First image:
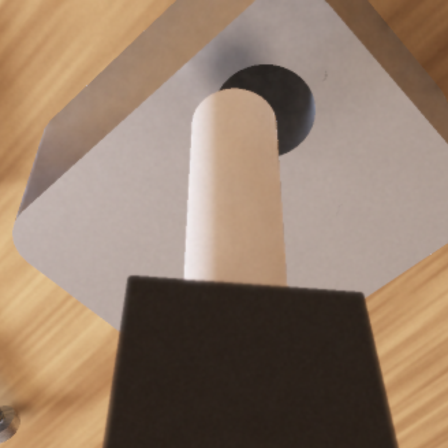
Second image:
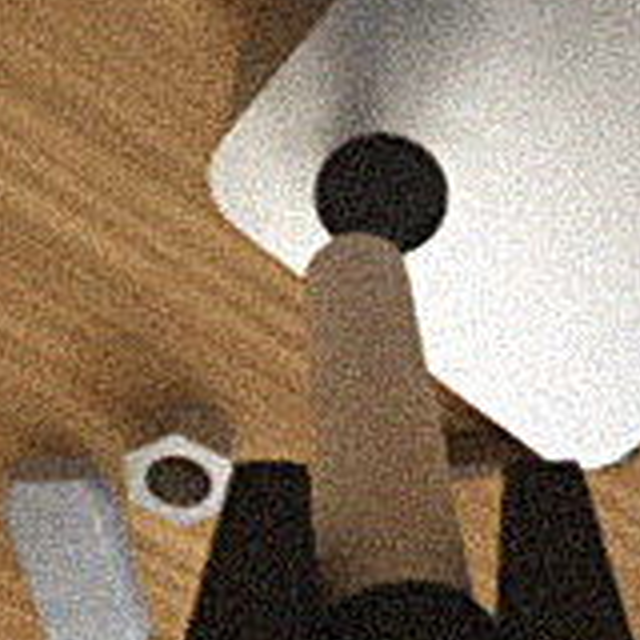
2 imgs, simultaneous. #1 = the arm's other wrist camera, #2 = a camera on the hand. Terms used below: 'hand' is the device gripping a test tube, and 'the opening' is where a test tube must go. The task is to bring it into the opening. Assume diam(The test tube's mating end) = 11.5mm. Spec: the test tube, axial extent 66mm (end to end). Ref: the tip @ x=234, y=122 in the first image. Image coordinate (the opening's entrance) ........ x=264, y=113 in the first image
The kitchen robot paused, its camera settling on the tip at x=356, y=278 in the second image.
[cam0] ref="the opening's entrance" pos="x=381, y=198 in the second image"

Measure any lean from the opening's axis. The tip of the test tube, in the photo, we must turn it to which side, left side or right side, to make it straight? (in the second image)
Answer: right
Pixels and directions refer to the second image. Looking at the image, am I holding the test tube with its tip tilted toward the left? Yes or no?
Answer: Yes
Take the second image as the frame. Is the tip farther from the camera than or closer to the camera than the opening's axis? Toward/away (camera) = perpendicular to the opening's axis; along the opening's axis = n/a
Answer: Farther
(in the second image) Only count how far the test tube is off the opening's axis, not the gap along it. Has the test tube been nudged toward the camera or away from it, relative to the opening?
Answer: Away from it
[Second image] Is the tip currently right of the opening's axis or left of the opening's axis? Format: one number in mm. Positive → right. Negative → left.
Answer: -2
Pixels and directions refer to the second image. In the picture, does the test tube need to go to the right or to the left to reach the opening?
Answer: It needs to go to the right.
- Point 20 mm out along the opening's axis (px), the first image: x=269, y=185
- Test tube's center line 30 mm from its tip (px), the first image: x=235, y=268
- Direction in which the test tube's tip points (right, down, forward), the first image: [-0.01, -0.71, 0.70]
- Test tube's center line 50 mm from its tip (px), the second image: x=398, y=612
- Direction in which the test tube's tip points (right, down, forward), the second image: [-0.10, -0.64, 0.76]
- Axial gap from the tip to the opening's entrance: 9 mm
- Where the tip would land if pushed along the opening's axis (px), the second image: x=358, y=238
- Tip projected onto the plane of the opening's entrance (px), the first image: x=233, y=93
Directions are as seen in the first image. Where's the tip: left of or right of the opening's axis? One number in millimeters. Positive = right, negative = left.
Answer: -4
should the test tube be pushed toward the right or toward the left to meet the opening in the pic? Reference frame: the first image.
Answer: toward the right
